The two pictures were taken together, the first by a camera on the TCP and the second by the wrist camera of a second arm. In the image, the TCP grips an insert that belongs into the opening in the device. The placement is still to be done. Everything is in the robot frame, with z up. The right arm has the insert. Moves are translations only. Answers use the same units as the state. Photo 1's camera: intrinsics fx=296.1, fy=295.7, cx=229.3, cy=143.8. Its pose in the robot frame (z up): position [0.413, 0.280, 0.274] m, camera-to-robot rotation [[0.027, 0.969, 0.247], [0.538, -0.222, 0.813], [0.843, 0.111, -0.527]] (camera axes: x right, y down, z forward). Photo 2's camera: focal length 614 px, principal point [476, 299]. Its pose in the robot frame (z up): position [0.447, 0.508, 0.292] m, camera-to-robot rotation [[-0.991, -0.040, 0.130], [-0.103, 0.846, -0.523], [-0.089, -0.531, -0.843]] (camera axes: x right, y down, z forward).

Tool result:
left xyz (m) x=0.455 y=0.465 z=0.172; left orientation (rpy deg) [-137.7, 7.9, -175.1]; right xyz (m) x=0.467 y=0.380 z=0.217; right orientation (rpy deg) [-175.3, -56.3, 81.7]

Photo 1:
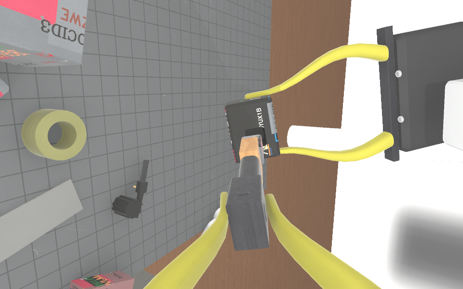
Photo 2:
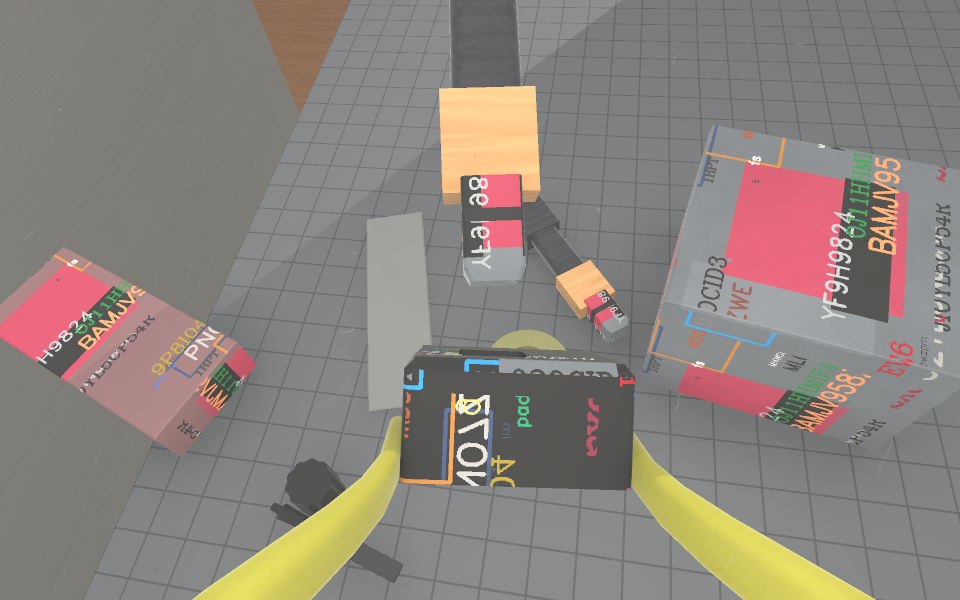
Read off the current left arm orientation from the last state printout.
[-137.7, 7.9, -175.1]
